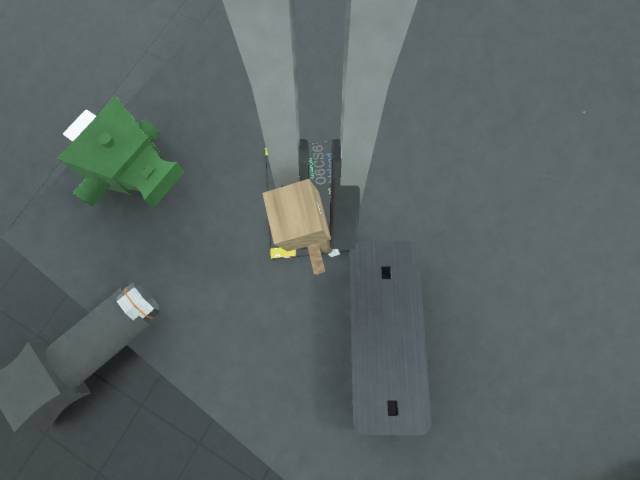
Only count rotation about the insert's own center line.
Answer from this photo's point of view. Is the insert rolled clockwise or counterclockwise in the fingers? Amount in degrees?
Counterclockwise, 14 degrees
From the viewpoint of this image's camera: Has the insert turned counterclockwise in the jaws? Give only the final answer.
Yes
